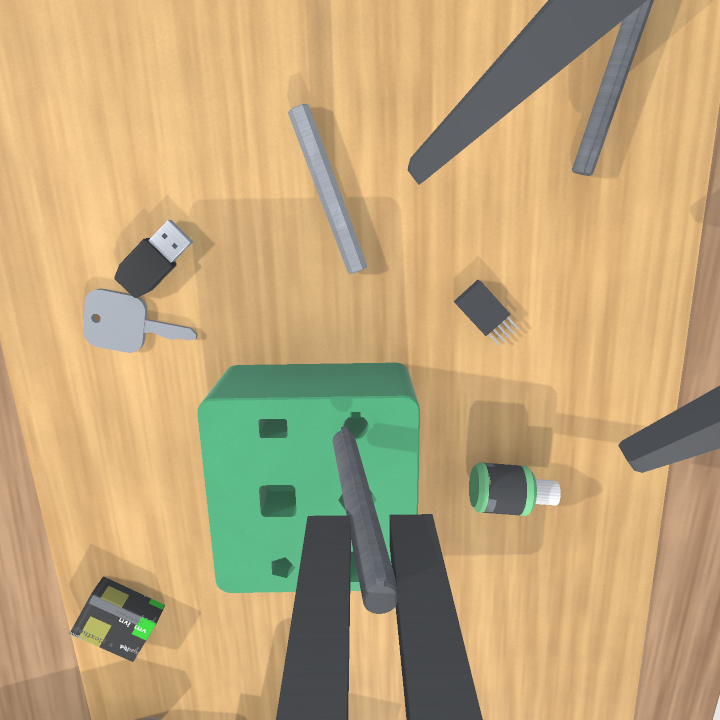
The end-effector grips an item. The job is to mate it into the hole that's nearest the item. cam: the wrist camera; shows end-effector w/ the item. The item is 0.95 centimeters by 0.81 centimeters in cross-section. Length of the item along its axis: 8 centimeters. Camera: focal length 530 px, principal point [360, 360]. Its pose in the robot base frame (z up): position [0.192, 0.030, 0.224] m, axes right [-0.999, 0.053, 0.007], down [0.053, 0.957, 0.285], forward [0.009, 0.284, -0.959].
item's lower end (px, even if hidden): [343, 439]
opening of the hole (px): [356, 427]
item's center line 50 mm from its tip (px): [362, 519]
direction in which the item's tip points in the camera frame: [-0.13, -0.29, 0.95]
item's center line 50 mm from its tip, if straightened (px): [339, 519]
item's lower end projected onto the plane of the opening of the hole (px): [344, 431]

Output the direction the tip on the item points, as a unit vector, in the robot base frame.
[0.12, -0.01, -0.99]

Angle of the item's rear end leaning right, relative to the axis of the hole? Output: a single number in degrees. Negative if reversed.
7.2

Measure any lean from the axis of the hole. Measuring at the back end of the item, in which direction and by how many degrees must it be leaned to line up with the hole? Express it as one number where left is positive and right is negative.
+7.2°

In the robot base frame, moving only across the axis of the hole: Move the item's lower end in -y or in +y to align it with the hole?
-y

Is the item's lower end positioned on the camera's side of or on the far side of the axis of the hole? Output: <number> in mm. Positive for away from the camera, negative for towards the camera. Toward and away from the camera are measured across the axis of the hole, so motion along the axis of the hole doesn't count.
2

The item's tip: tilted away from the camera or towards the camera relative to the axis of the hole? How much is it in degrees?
towards, 0.2°

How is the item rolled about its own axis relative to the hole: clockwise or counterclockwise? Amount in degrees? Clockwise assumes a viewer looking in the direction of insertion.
clockwise, 0.1°

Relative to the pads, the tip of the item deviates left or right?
left

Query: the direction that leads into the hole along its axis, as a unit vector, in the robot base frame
[0.00, 0.00, -1.00]

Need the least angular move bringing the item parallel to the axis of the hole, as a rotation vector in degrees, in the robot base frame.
[1, 7, 0]

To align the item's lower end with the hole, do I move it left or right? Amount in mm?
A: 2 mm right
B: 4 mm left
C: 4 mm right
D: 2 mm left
C

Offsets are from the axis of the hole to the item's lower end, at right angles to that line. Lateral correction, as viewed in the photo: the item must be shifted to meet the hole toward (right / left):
Right

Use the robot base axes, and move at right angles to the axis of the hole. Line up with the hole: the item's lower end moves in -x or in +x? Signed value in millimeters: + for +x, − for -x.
-5
